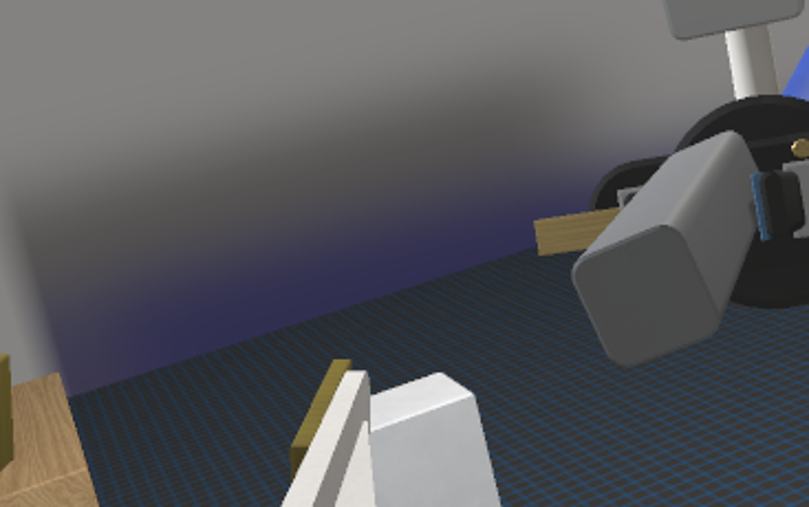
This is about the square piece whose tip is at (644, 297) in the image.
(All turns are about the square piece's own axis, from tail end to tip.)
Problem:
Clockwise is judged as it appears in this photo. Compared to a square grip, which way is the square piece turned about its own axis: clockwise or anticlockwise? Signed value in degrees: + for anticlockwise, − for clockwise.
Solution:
14

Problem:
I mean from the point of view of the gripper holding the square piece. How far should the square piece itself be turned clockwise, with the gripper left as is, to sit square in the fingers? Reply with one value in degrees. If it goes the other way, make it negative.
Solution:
-14

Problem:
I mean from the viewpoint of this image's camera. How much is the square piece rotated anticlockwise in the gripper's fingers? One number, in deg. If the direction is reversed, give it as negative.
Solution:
14

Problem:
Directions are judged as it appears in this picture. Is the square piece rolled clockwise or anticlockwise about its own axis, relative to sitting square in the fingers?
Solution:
Anticlockwise
